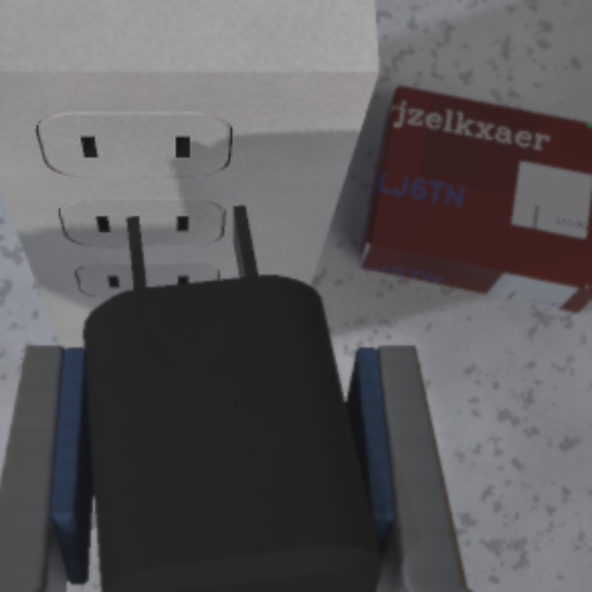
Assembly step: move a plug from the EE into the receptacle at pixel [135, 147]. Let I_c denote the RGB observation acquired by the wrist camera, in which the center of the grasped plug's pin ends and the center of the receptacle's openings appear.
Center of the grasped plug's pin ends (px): (186,225)
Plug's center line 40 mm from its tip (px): (230,531)
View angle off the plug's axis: 50°
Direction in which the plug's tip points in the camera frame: [-0.12, -0.79, 0.61]
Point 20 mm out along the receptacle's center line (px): (134,286)

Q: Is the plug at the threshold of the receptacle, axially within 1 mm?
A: No
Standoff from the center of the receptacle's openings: 17 mm
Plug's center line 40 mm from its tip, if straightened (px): (187,566)
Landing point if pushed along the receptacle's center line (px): (186,100)

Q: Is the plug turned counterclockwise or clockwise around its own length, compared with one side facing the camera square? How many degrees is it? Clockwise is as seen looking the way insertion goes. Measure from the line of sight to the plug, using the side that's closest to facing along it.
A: Clockwise, 4°

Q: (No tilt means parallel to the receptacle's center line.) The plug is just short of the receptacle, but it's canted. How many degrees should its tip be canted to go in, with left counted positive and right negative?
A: -6°

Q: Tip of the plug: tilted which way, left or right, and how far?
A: 6° to the left

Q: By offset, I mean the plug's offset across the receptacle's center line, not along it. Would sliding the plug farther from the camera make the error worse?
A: No

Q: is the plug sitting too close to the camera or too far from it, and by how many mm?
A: too close to the camera, 14 mm

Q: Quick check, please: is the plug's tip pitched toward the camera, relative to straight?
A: No

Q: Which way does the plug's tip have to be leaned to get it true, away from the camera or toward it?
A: Toward
